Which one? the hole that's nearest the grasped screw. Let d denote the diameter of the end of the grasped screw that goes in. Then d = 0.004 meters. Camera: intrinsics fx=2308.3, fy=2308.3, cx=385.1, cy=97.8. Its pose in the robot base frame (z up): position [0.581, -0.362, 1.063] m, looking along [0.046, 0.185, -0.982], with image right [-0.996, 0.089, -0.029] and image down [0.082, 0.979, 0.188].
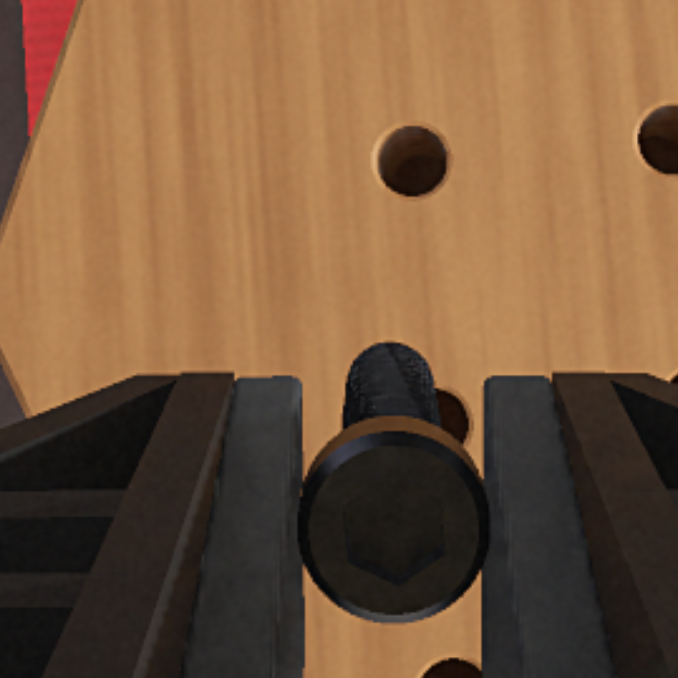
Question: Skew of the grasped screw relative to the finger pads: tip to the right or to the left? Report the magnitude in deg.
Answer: 0 deg

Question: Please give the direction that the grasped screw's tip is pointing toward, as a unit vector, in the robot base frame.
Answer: [0.05, 0.16, -0.99]

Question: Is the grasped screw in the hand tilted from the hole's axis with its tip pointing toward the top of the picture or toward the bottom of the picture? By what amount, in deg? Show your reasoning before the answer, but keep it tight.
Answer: Tip at (389, 383)
30 mm back along its center line: (393, 529)
If it were straight, that would be at (338, 385)
The difference has a component of 144.9 px toward the bottom of the picture
At about 31.9 px/mm, that's 144.9 / 31.9 = 4.5 mm
Its rear end leans asin(4.5 / 30) = 9° that way, so its tip points toward the top of the picture
Answer: 9 deg up

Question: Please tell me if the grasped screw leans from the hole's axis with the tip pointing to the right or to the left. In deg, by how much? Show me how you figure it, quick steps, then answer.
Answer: Tip at (389, 383)
30 mm back along its center line: (393, 529)
If it were straight, that would be at (338, 385)
The difference has a component of 54.4 px to the right
At about 31.47 px/mm, that's 54.4 / 31.47 = 1.7 mm
Its rear end leans asin(1.7 / 30) = 3° that way, so its tip points to the left
Answer: 3 deg left

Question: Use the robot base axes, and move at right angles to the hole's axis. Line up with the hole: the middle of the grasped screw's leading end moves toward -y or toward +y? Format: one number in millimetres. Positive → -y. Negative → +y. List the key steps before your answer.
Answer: Move to the right ≈ 0.7 mm, along [-1.00, 0.07, 0.02]
Move toward the bottom of the picture ≈ 2.4 mm, along [0.08, 0.95, 0.31]
y: 0.7 × 0.07 + 2.4 × 0.95 = 2.3 mm
Answer: -2.3

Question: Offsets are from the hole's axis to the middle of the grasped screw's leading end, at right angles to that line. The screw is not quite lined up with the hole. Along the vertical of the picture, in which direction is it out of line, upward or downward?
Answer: Upward

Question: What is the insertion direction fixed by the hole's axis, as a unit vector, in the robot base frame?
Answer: [0.00, 0.31, -0.95]
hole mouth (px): (432, 424)
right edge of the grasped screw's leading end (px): (432, 383)
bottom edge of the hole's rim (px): (432, 461)
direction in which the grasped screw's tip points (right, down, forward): [0.00, -0.03, 1.00]
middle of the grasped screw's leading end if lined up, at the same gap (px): (405, 439)
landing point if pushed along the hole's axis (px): (420, 383)
